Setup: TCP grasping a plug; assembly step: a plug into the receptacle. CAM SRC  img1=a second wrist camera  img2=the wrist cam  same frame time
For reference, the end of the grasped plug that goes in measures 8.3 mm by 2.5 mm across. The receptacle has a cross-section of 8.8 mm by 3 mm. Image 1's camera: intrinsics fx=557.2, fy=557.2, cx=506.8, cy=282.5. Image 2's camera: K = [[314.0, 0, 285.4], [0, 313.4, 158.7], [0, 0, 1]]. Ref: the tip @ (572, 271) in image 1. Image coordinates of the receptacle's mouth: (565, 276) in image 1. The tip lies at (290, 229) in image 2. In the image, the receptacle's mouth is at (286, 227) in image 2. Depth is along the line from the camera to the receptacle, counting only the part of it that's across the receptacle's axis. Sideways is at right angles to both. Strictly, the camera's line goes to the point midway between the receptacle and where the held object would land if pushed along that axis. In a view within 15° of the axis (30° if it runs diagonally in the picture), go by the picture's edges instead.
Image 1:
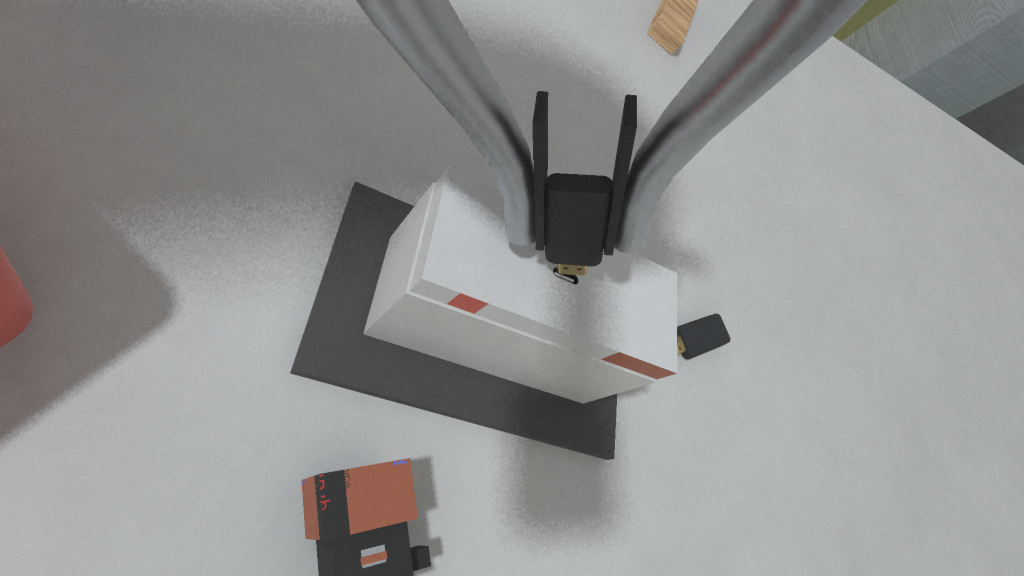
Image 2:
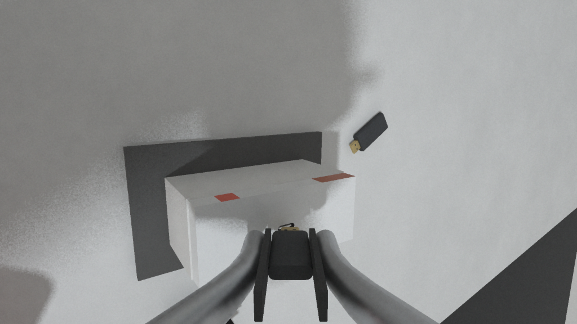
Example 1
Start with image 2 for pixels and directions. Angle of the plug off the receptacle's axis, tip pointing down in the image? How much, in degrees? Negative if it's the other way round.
-18

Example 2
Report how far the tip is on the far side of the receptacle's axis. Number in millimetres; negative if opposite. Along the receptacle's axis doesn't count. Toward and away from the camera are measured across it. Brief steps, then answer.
Image 2: tip at (290, 229), receptacle at (286, 227)
Image 1: tip at (572, 271), receptacle at (565, 276)
Let g be the gap along the axis, d the offset away from image 2's camera, and s the offset downward in image 2
s ≈ -0.1 mm
In image 2 it looks 1.9 mm out along the axis: 0.64 g + 0.77 d = 1.9
In image 1 it looks -0.1 mm across the axis (down is positive): 1.0 d + 0.07 s = -0.1
Solving: g = 3.1 mm, d = -0.1 mm
Final answer: -0.1

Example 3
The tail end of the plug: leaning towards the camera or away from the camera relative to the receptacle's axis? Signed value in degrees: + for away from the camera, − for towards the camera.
-28
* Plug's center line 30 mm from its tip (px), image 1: (577, 202)
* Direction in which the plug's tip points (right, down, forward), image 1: [0.06, 0.51, 0.86]
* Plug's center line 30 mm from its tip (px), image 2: (290, 262)
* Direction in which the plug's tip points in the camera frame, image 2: [0.01, -0.16, 0.99]
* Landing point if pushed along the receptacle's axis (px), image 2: (286, 227)
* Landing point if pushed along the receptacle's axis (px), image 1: (565, 275)
